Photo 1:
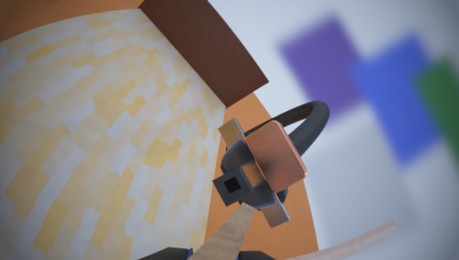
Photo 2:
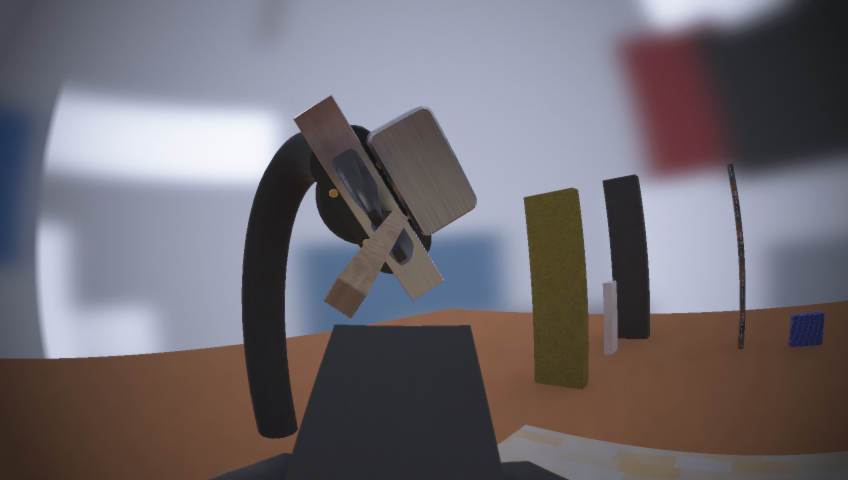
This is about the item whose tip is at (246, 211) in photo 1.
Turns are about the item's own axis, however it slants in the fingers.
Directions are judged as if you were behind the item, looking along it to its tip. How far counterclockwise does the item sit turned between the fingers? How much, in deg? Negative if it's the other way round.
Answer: -28

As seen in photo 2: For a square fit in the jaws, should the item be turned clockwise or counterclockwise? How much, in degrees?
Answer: 28° clockwise

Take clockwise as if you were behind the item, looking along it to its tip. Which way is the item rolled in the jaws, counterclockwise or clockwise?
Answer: Clockwise

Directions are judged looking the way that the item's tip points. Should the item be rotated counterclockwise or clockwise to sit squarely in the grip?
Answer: Counterclockwise
